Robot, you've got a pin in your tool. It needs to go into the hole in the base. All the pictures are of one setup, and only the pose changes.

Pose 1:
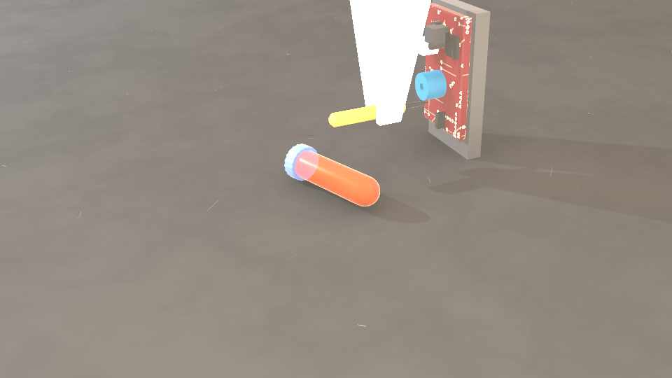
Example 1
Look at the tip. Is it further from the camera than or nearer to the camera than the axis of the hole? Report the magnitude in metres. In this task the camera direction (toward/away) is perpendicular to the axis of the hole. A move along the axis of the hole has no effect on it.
0.0049 m nearer

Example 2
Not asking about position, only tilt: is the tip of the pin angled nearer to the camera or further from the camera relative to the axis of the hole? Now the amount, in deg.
1° further

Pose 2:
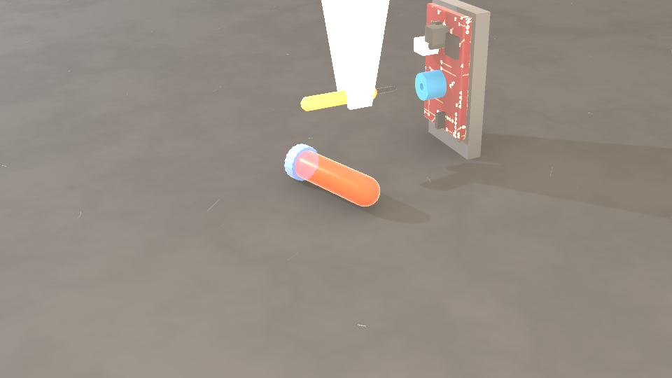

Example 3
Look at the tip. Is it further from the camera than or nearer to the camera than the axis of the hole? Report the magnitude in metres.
0.0054 m further

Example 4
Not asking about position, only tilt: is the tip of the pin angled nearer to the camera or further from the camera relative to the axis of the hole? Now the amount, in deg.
3° further

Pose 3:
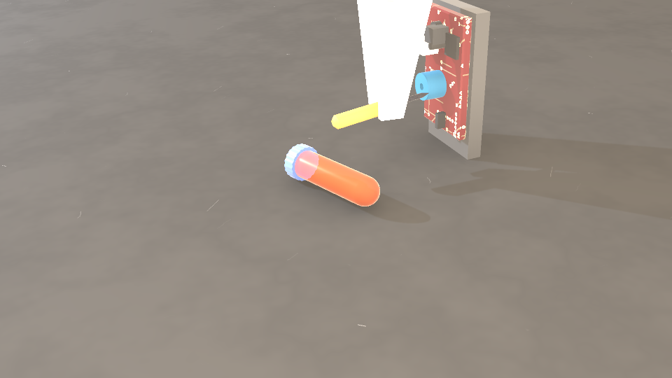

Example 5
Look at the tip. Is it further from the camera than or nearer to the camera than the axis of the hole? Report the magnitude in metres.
0.0063 m nearer

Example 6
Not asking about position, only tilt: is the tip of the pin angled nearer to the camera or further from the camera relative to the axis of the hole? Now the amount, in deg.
1° further

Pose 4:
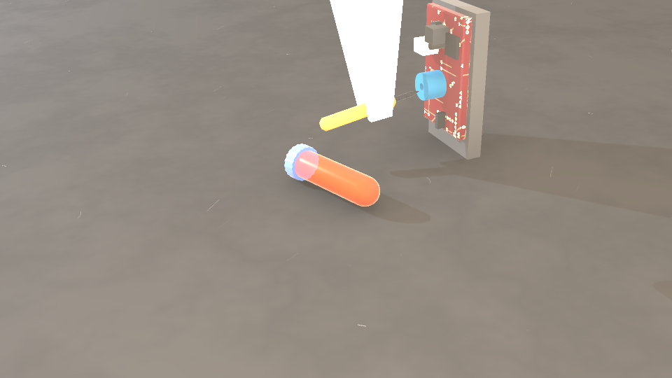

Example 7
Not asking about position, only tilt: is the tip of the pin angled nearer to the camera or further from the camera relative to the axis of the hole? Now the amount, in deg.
10° nearer

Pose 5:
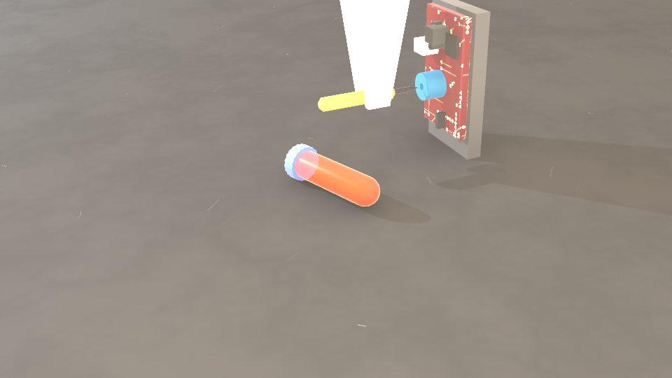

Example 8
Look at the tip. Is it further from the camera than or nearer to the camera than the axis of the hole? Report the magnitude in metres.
0.0000 m

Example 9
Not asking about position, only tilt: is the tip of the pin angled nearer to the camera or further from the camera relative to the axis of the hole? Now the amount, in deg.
0°

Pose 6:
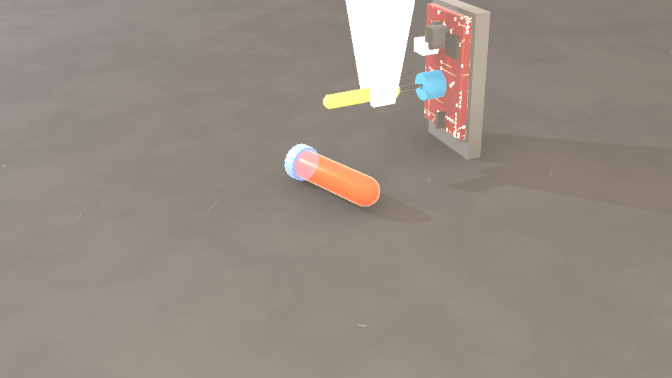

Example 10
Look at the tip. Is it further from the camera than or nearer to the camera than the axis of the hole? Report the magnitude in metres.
0.0023 m nearer

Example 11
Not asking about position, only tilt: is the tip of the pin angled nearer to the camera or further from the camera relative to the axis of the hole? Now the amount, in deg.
0°

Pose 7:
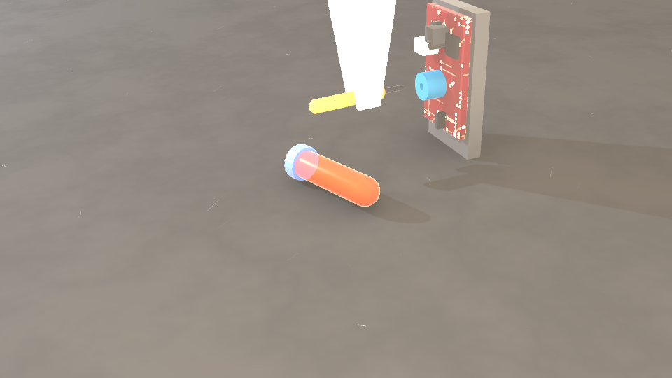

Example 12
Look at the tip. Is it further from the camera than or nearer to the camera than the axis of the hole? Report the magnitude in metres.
0.0021 m further

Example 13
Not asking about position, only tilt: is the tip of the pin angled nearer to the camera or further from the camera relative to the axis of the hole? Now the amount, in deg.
1° further

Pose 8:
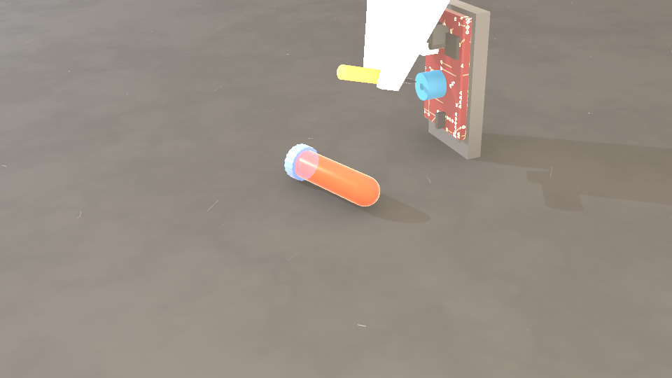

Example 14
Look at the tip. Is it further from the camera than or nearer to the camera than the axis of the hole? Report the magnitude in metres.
0.0015 m further

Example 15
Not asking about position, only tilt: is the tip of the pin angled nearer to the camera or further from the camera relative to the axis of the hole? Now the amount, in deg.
23° further
